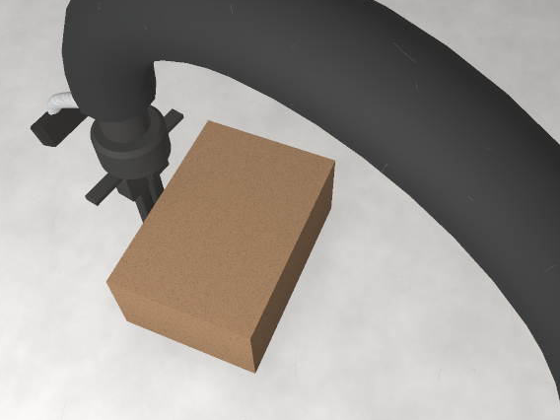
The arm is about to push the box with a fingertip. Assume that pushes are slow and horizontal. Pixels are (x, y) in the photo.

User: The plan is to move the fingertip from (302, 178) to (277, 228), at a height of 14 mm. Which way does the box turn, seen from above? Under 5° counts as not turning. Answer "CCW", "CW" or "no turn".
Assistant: CW
